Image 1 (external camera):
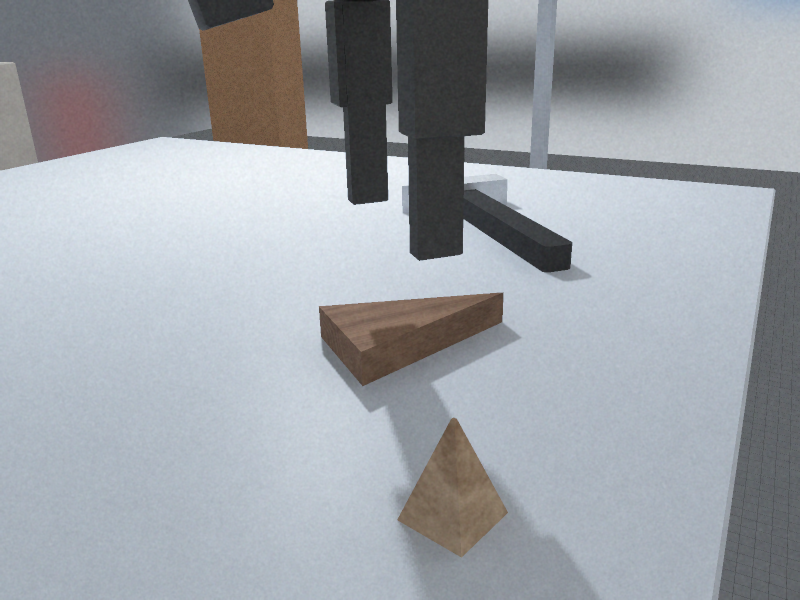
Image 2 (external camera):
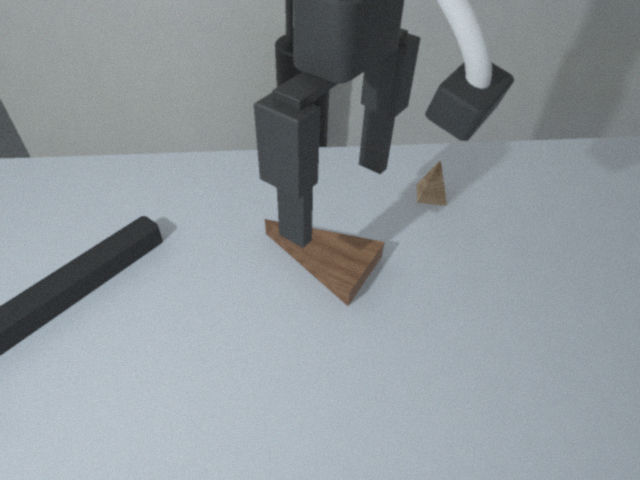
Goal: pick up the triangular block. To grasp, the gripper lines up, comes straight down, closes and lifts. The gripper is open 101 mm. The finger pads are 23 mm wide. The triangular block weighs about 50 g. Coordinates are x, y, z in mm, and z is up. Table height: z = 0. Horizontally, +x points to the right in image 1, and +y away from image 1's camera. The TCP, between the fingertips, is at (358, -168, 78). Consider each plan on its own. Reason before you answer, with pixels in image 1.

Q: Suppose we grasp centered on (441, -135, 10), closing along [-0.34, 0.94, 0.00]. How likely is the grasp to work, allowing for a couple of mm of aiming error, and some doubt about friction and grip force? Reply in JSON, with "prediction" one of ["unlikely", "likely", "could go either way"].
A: Open fingertips: (493, 283) and (573, 342)
Their height above the table: 10 mm
Way in: clear.
Between the pads: nothing. They close 3 mm to the side of it.
Answer: {"prediction": "unlikely"}

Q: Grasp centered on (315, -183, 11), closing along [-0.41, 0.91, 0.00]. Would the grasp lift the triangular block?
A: Open fingertips: (302, 313) and (358, 384)
Their height above the table: 11 mm
Way in: clear.
The fingers overlap it by 10 mm from their tips.
Width at the pads: 68 mm
Once gripped, the pads press on it head-on.
Weight: about 50 g
Center of mass: (397, 330), 37 mm horizontally from the middle of where it's gripped
The pads can hold that.
Answer: Yes

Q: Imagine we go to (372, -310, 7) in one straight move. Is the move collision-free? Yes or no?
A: Path of the gripper's tip: (397, 224) to (434, 492)
Height above the table: 78 mm to 7 mm
After 94 mm, a finger hits the wooden pyramid at (452, 431).
Answer: No

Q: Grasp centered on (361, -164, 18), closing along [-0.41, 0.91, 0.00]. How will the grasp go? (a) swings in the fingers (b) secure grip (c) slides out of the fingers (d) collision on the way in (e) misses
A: Open fingertips: (374, 291) and (444, 354)
Their height above the table: 18 mm
Way in: clear.
The fingers overlap it by 3 mm from their tips.
Width at the pads: 49 mm
Once gripped, the pads press on it about 15° from head-on.
Weight: about 50 g
Center of mass: (397, 330), 4 mm horizontally from the middle of where it's gripped
The pads can hold that.
Answer: b

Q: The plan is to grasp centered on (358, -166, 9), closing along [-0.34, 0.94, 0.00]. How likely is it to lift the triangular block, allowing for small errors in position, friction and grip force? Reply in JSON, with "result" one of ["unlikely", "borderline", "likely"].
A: Open fingertips: (374, 303) and (432, 372)
Their height above the table: 9 mm
Way in: clear.
The fingers overlap it by 12 mm from their tips.
Width at the pads: 52 mm
Once gripped, the pads press on it about 15° from head-on.
Weight: about 50 g
Center of mass: (397, 330), 1 mm horizontally from the middle of where it's gripped
The pads can hold that.
Answer: {"result": "likely"}
